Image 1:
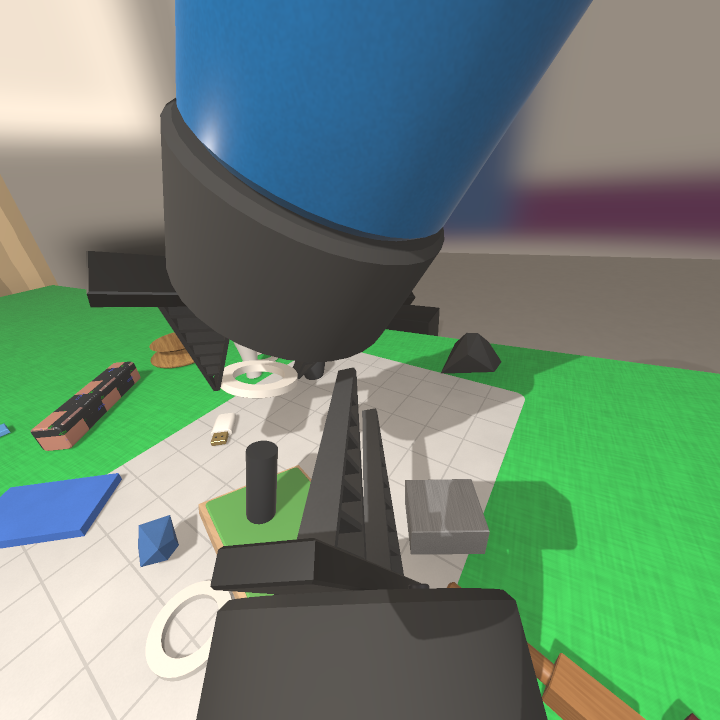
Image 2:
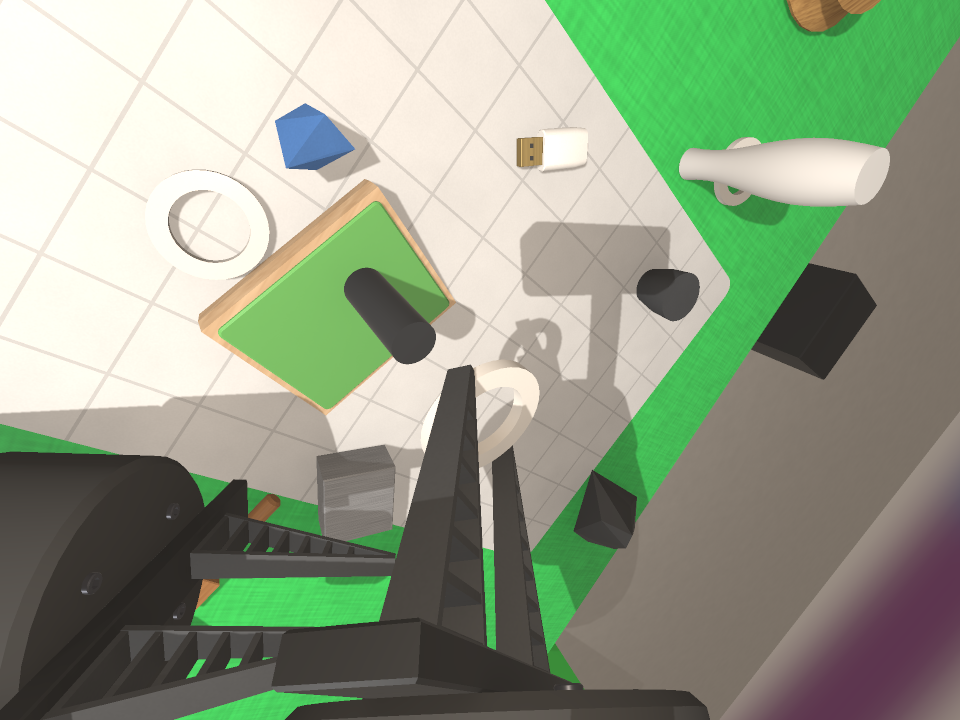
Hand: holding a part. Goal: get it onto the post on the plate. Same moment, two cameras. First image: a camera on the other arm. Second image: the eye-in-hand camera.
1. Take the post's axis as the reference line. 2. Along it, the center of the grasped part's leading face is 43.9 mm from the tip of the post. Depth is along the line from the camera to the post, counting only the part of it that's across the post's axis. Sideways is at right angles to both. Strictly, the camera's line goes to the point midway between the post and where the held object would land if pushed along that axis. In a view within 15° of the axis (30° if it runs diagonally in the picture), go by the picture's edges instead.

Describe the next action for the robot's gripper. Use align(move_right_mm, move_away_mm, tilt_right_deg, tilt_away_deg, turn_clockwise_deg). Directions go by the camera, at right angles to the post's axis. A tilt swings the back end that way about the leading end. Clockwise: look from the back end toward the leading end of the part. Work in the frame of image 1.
align(1.8, 0.3, 0, 0, 0)
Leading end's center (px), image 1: [259, 381]
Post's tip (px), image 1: [262, 449]
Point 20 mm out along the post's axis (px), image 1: [262, 419]
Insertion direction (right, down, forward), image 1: [-0.12, 0.93, 0.34]
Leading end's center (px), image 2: [479, 414]
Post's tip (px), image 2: [414, 343]
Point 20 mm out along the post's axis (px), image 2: [441, 374]
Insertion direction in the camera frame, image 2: [-0.55, -0.54, 0.63]
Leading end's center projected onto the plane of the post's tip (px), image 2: [412, 340]
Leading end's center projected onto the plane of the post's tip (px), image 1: [258, 450]
